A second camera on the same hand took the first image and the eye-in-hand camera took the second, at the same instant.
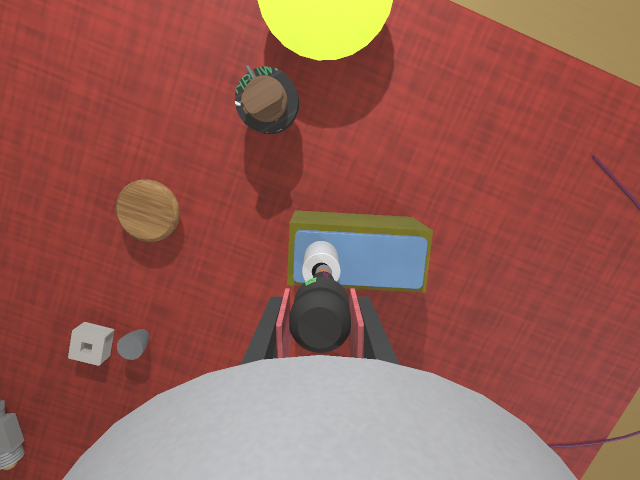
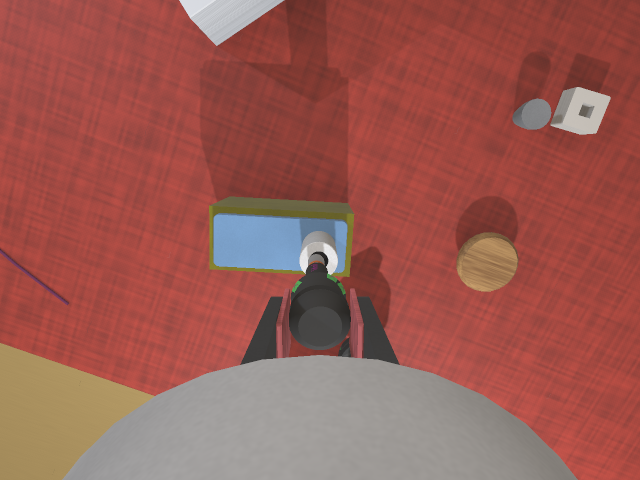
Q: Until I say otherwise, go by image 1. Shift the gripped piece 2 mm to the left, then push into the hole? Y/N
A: No. Swing the gripped piece's back end 2 degrees away from the viewer, pivoting on its leading end. Then make that move, and guide it straight in.
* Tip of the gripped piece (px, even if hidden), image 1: [323, 272]
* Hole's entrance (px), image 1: [321, 271]
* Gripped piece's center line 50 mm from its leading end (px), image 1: [321, 300]
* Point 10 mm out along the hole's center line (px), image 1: [321, 277]
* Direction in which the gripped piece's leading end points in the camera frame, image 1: [0.03, -0.18, 0.98]
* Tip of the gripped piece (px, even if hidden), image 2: [316, 261]
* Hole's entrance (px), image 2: [318, 260]
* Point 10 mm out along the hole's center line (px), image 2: [318, 265]
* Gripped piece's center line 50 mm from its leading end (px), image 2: [318, 295]
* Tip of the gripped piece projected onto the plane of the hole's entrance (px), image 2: [316, 261]
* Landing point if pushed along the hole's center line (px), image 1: [323, 271]
